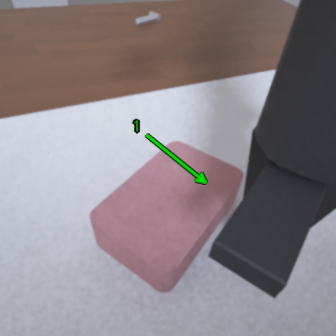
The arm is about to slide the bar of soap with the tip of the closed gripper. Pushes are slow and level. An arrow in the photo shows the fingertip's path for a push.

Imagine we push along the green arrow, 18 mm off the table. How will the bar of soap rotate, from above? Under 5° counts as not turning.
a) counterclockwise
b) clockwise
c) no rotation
b
